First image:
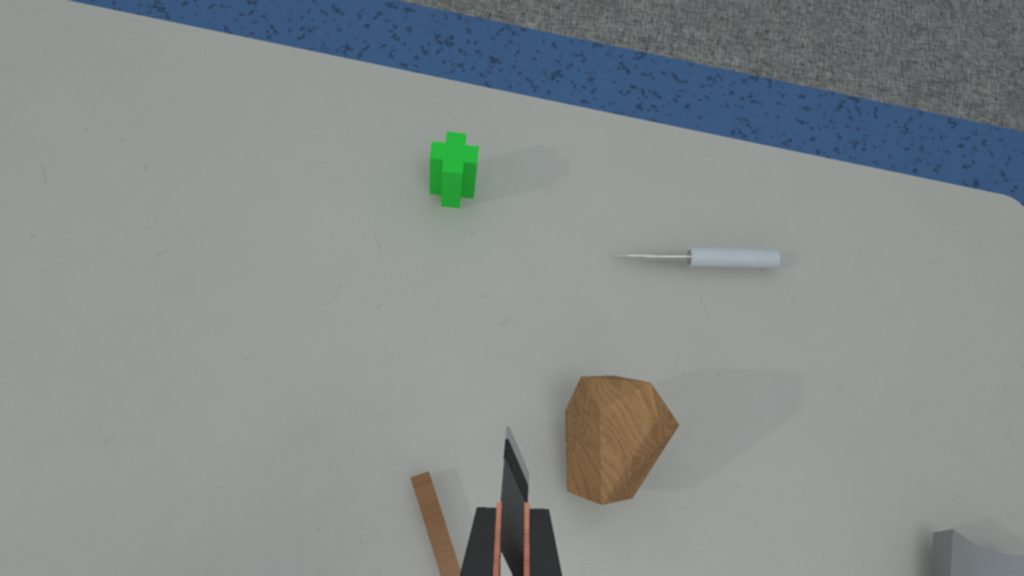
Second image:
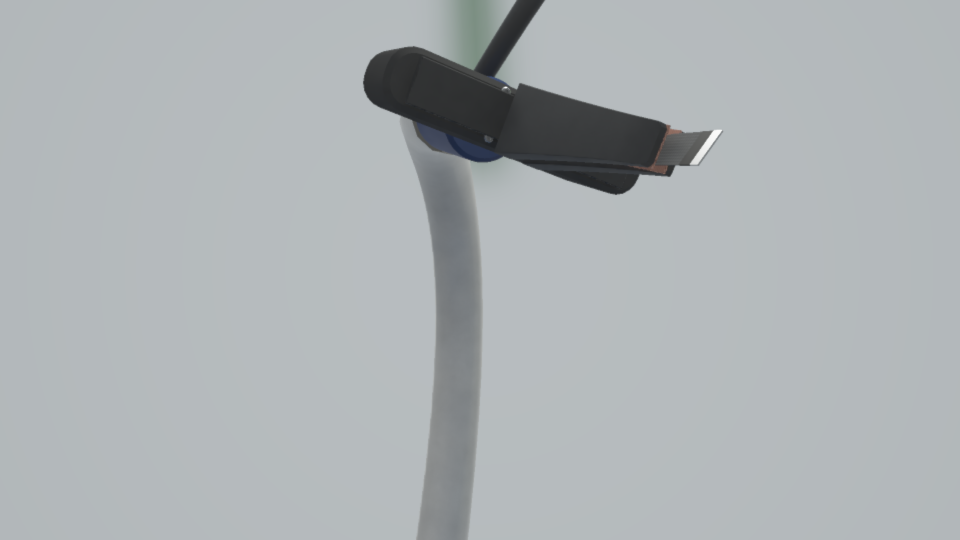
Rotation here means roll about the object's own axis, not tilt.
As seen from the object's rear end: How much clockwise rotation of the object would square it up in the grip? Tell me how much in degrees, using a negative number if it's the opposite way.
19
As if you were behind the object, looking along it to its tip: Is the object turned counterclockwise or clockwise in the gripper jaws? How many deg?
Counterclockwise, 19°
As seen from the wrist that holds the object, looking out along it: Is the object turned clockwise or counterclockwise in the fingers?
Counterclockwise
